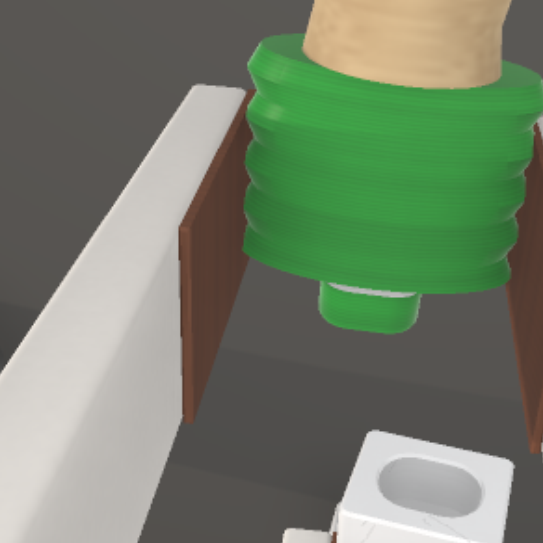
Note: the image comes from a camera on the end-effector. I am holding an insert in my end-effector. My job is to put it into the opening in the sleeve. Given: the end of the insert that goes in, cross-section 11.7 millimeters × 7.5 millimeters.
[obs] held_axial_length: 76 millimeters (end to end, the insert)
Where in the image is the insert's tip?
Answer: [367, 313]

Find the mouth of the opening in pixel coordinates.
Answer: [430, 483]

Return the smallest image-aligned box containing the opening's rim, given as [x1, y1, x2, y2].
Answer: [378, 455, 481, 514]

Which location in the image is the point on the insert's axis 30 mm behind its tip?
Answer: [400, 71]

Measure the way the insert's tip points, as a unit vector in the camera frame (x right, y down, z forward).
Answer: [-0.13, 0.88, 0.45]

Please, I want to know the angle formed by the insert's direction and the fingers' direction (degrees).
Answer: 90 degrees

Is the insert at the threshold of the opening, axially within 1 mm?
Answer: no

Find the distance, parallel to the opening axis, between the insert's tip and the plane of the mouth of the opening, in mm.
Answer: 24 mm

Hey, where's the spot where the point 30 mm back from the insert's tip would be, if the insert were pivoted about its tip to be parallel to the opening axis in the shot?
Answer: [389, 69]

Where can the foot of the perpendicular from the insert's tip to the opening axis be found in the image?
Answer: [451, 328]

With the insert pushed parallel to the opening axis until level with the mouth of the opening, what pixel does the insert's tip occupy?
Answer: [354, 468]

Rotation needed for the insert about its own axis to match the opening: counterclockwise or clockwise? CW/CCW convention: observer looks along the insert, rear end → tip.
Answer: clockwise

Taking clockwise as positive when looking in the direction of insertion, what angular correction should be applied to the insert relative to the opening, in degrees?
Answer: 11°

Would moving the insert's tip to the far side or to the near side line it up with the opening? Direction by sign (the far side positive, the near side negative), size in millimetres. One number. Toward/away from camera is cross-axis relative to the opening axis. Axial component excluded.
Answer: -1

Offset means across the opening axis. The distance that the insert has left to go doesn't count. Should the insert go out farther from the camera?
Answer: No

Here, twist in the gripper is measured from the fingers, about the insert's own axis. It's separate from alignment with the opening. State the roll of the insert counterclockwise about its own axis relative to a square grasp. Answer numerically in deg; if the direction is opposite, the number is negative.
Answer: 0

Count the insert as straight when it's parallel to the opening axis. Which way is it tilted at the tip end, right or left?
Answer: left

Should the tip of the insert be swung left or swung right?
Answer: It should be swung right.
